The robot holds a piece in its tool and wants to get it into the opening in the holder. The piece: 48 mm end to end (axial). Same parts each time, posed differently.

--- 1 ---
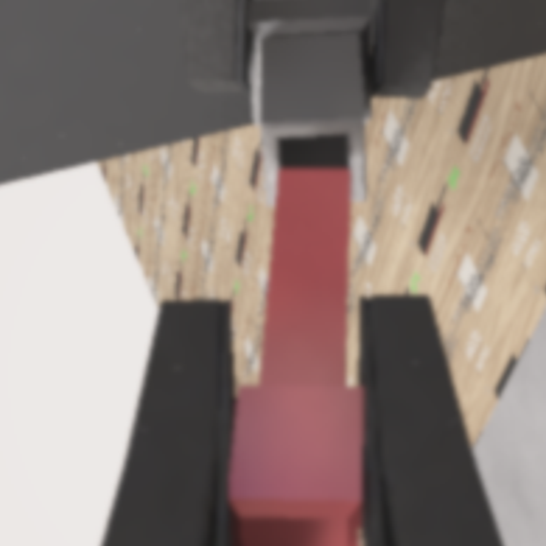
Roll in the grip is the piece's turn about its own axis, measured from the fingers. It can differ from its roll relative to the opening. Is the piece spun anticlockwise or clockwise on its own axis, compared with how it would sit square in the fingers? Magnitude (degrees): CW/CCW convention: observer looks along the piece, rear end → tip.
0°
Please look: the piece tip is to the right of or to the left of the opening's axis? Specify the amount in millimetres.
Left, 0.1 mm
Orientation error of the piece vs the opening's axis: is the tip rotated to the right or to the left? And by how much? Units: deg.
Right, 3°
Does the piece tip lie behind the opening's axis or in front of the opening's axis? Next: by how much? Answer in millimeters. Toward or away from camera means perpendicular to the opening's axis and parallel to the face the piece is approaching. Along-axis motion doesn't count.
In front, 3.5 mm
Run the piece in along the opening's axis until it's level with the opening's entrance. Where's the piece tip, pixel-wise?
[312, 139]

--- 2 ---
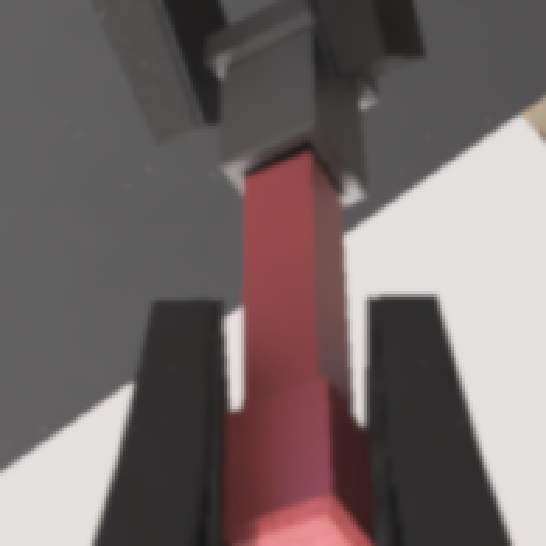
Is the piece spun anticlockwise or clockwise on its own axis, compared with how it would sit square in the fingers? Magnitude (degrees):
Anticlockwise, 26°
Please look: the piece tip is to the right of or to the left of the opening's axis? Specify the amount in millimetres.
Left, 0.1 mm
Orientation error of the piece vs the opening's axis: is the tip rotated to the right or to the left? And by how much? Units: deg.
0°
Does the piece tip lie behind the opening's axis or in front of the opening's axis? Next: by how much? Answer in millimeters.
In front, 0.1 mm
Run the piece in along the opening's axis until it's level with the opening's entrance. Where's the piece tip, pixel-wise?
[293, 182]

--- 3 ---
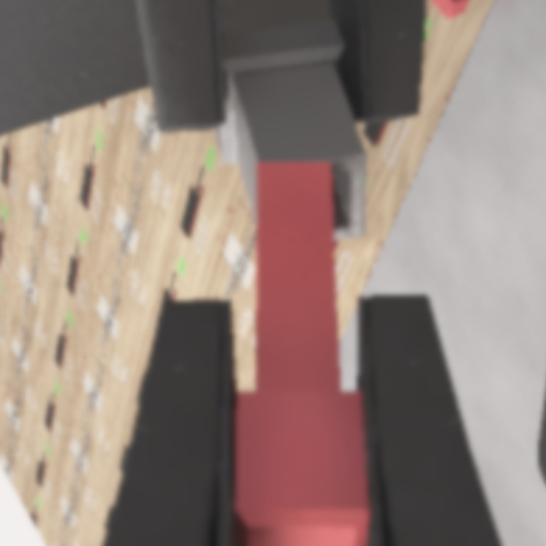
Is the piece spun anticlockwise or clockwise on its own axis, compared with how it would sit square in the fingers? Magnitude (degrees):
Clockwise, 2°
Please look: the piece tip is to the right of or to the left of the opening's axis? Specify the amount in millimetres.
Left, 1.7 mm
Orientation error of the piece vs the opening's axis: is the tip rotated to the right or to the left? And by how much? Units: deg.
Right, 10°
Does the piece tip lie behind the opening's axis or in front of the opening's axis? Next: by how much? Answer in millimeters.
In front, 4.6 mm
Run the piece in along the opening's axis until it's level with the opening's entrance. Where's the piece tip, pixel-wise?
[288, 178]

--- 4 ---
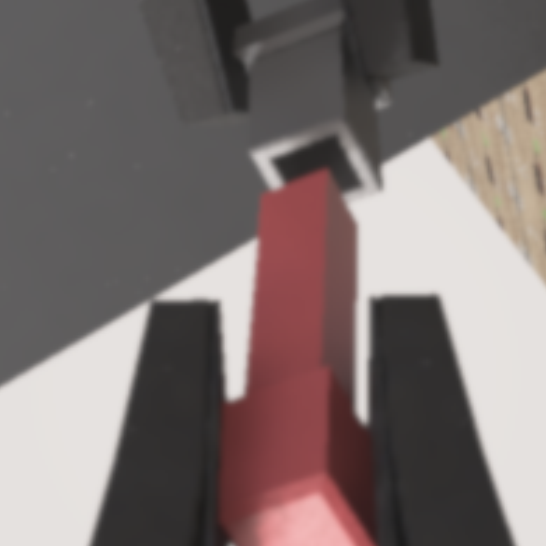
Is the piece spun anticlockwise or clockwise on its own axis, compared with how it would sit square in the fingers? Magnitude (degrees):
Anticlockwise, 25°
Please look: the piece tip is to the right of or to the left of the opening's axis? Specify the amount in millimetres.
Left, 0.9 mm
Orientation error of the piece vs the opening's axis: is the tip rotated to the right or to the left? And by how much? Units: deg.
Right, 3°
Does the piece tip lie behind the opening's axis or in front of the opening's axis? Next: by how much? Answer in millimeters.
In front, 3.0 mm
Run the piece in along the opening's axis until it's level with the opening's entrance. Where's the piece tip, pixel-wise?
[308, 151]

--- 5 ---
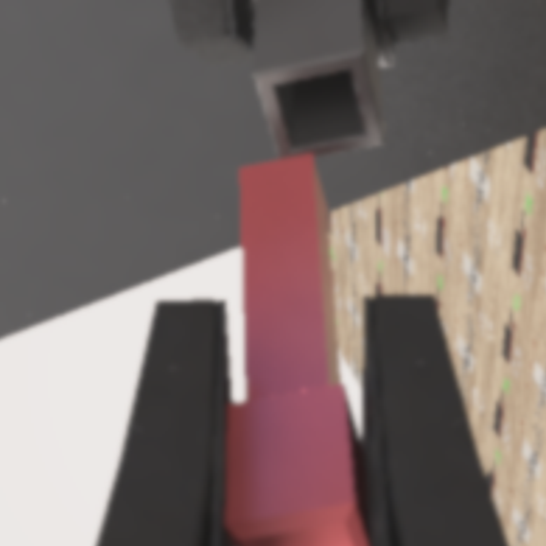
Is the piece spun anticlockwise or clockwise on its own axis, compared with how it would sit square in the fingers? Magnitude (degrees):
Anticlockwise, 12°
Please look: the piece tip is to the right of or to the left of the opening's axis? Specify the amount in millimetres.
Left, 3.8 mm
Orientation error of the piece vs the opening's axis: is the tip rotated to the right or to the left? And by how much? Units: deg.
Left, 2°
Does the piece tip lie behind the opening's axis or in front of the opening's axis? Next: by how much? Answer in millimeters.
Behind, 7.0 mm
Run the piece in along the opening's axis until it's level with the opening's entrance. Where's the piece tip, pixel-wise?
[284, 169]

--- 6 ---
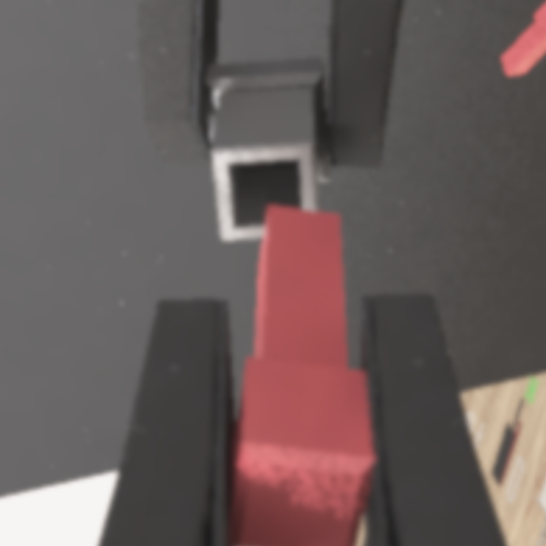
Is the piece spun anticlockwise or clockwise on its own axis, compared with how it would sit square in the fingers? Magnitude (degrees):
Clockwise, 9°
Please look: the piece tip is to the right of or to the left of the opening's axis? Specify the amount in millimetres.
Right, 3.6 mm
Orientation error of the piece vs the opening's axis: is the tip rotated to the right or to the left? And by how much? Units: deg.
0°
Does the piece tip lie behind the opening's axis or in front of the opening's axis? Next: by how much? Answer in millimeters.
In front, 0.1 mm
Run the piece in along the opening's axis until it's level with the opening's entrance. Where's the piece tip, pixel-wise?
[298, 193]

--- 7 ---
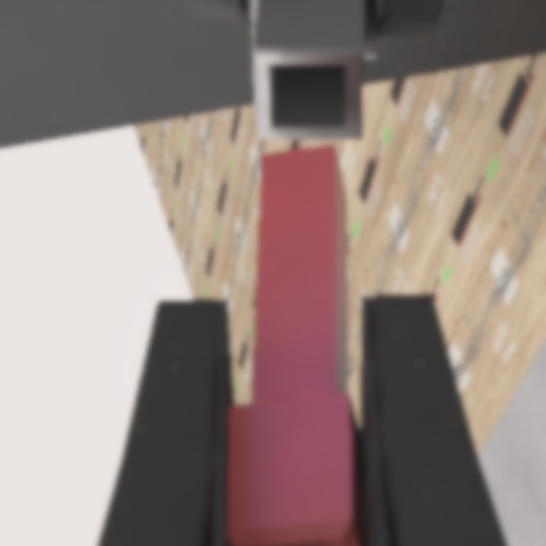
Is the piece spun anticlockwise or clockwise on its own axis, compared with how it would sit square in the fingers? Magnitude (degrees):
Anticlockwise, 10°
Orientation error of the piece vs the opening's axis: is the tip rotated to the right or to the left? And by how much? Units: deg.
Left, 2°
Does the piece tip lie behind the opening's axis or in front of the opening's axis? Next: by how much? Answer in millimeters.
Behind, 3.6 mm
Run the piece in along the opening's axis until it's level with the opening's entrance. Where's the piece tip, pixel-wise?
[307, 126]

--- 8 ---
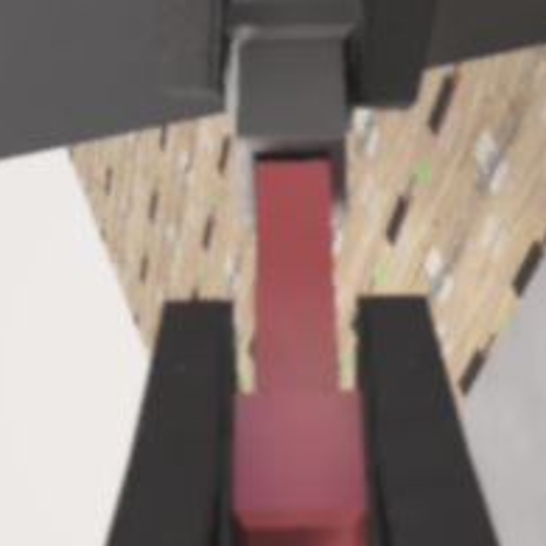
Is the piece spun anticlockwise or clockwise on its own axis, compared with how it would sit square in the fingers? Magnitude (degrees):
0°
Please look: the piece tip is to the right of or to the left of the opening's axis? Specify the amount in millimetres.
0.0 mm
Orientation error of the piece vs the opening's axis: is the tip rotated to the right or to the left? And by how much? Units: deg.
0°
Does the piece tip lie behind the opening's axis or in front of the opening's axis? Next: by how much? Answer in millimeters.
0.0 mm
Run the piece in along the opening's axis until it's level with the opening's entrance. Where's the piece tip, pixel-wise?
[292, 182]
